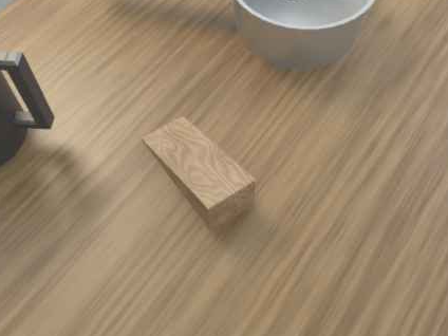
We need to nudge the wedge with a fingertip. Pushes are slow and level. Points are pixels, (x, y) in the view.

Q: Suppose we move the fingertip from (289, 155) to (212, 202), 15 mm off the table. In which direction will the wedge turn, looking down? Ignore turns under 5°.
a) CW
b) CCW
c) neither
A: a
